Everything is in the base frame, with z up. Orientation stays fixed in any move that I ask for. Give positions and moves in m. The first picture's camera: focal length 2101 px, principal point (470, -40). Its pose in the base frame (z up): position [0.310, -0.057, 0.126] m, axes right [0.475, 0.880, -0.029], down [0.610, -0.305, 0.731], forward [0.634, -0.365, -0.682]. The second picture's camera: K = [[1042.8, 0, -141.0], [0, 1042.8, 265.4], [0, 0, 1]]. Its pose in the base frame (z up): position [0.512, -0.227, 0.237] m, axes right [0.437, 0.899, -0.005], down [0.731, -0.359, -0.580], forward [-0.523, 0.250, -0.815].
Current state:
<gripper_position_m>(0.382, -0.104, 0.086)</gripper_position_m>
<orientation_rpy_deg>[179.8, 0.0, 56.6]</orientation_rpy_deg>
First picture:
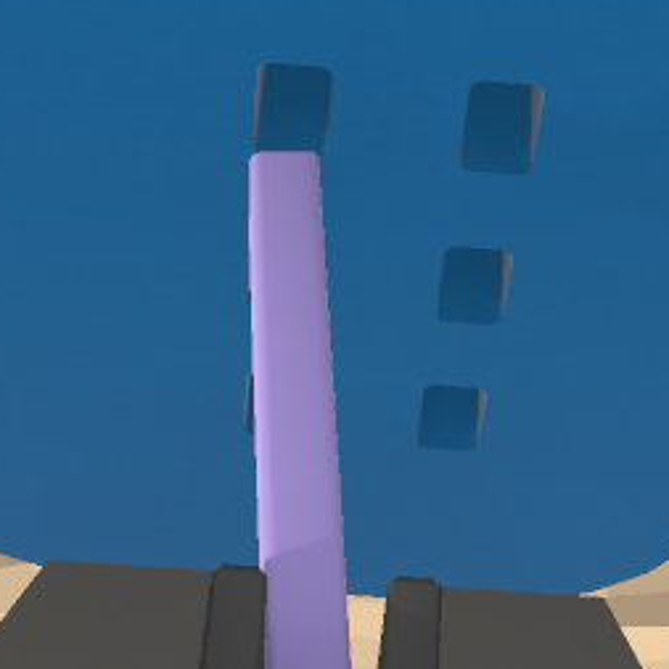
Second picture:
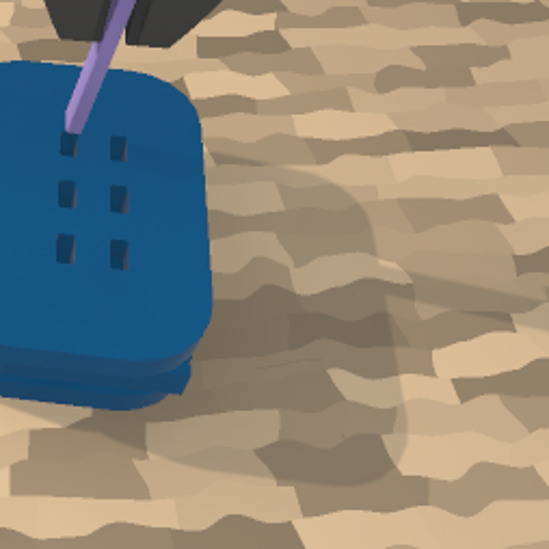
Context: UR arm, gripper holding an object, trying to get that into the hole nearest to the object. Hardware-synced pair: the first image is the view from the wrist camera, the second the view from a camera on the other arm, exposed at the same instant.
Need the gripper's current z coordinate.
0.086

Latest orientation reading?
[179.8, 0.0, 56.6]
